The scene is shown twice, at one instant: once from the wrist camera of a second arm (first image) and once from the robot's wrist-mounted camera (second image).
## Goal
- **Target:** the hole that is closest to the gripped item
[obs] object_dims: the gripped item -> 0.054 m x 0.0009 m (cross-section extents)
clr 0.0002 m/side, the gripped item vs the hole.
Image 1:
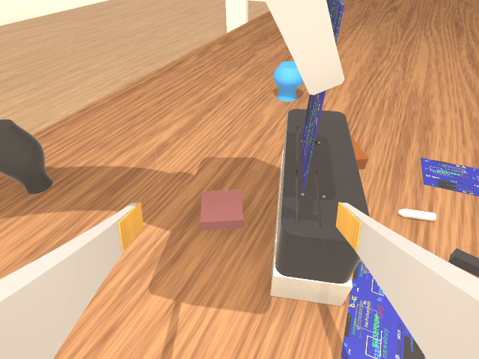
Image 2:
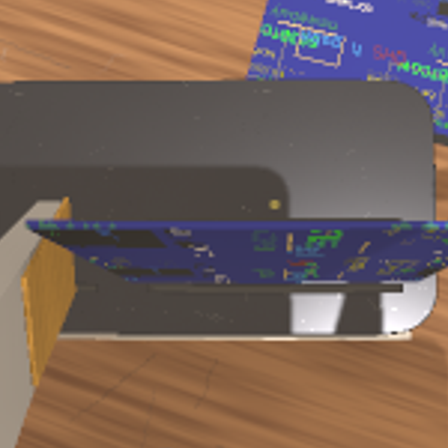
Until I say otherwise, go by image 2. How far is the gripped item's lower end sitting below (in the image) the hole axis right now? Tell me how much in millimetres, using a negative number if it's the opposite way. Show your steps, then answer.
Tip at (274, 280), hole at (274, 289)
Gap along the axis ≈ 30.0 mm
Pushed straight in, it lands at (274, 289)
Its miss has a component of 0.8 px down in the image
Scale that way ≈ 4.64 px/mm
Offset = 0.8 / 4.64 = 0.2 mm
=> 0.2
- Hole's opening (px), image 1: (297, 194)
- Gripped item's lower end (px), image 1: (303, 160)
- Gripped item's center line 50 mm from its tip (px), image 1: (318, 80)
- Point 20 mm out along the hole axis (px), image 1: (301, 172)
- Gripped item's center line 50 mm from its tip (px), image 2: (274, 256)
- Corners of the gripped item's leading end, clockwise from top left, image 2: (138, 277), (411, 277), (411, 282), (138, 282)
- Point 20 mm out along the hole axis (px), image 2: (274, 283)
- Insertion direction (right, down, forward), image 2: [0.01, 0.19, 0.98]
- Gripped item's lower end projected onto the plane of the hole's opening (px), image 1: (296, 194)
